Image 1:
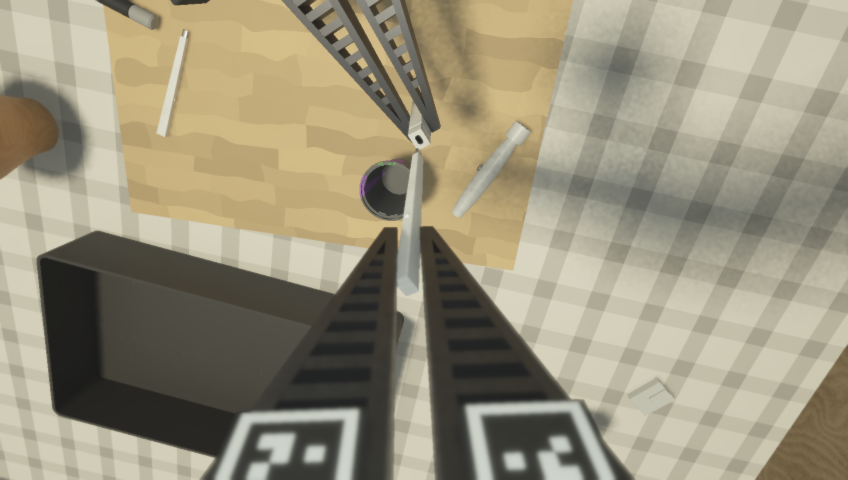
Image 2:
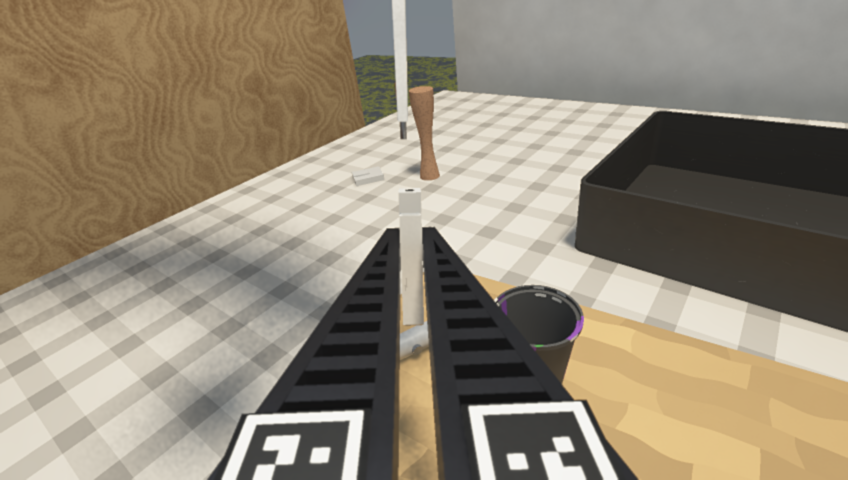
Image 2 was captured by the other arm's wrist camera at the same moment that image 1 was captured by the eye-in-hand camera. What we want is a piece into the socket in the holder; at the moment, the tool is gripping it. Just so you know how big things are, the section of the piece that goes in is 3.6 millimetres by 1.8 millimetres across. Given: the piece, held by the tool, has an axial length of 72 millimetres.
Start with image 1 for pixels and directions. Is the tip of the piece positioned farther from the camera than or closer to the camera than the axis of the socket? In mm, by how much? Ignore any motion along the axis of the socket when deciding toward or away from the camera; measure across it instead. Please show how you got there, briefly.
Image 1: tip at (418, 151), socket at (419, 139)
Image 2: tip at (403, 139), socket at (409, 190)
Let g be the gap along the axis, d the offset away from image 1's camera, and s the offset to the right in image 1
s ≈ 0.1 mm
In image 1 it looks 4.5 mm out along the axis: 0.45 g + 0.89 d = 4.5
In image 2 it looks 13.4 mm out along the axis: 0.99 g + 0.12 d + 0.08 s = 13.4
Solving: g = 13.8 mm, d = -1.9 mm
Answer: 1.9 mm closer
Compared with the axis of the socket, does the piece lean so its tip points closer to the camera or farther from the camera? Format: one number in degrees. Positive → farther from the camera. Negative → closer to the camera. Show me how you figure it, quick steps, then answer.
Tip at (418, 151)
50 mm back along its center line: (411, 232)
If it were straight, that would be at (411, 234)
The difference has a component of 1.4 px closer to the camera
At about 2.65 px/mm, that's 1.4 / 2.65 = 0.5 mm
Its tail end leans asin(0.5 / 50) = 1° that way, so its tip points farther from the camera
Answer: 1
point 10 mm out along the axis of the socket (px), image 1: (418, 151)
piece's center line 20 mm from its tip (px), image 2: (400, 57)
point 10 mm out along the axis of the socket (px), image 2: (408, 153)
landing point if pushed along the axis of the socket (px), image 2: (405, 191)
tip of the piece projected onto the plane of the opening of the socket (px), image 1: (419, 135)
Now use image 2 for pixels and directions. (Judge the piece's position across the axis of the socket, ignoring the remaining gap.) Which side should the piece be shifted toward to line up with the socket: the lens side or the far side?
the far side
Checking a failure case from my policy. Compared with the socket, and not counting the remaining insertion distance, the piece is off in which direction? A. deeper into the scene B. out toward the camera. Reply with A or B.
B
